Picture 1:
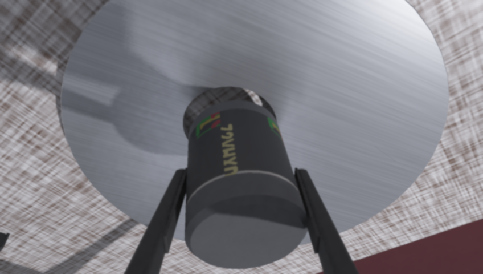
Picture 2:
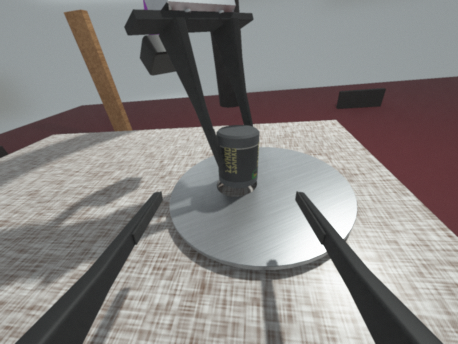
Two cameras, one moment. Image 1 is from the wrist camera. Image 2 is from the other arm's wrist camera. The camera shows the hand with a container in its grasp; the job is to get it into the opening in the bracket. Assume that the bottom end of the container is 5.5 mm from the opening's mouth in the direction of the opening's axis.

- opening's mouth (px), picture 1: x=229, y=127
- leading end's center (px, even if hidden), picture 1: x=234, y=135
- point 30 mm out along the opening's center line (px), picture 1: x=227, y=173
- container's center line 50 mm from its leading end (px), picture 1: x=246, y=227
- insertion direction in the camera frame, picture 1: [0.00, -0.65, 0.76]
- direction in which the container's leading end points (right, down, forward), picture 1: [-0.10, -0.64, 0.76]
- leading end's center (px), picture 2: x=238, y=178
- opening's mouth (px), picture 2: x=236, y=183
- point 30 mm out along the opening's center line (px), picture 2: x=234, y=160
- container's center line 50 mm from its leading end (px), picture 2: x=237, y=134
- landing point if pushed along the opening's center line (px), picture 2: x=238, y=182
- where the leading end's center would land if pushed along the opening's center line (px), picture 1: x=234, y=128

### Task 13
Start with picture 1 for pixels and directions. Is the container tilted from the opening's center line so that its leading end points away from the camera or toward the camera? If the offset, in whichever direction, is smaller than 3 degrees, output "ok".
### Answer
ok

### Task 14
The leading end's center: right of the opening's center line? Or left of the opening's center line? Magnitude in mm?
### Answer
right, 2.1 mm

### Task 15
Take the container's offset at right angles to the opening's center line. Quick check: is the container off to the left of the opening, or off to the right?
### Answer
It's off to the right.

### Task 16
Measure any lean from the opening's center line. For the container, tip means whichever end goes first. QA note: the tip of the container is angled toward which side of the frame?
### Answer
Left

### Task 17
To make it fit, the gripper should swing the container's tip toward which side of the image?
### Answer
Right
